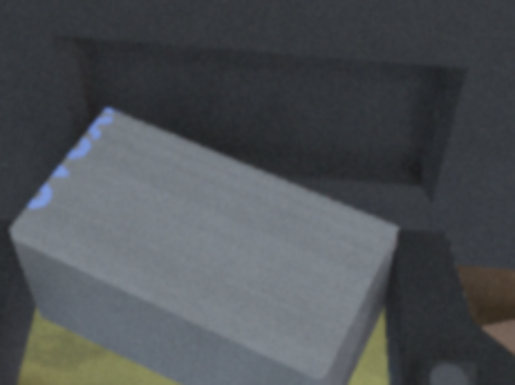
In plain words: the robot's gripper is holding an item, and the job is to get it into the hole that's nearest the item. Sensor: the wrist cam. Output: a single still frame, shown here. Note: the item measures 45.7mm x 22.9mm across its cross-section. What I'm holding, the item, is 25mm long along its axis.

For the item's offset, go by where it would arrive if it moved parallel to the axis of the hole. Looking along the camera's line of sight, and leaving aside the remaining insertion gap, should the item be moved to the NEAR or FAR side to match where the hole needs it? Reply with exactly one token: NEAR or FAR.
NEAR
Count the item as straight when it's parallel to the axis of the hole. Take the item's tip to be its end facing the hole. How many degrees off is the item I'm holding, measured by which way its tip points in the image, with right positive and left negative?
21.7°
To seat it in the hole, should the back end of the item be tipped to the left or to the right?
right
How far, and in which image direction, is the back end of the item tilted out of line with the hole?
21.7° to the left
